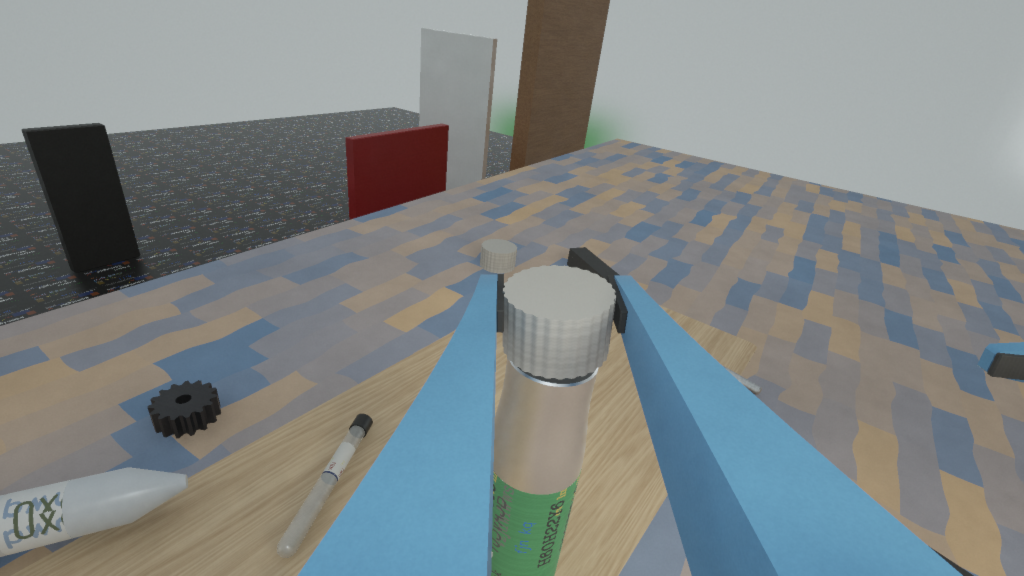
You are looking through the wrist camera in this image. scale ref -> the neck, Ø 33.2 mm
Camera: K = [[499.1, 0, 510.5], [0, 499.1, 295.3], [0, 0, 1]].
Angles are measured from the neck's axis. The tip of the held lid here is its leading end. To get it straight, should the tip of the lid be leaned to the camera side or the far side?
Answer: Lean it 2° to the camera side.

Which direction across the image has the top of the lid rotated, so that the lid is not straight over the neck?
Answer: Left

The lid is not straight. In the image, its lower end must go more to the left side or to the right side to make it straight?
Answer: left
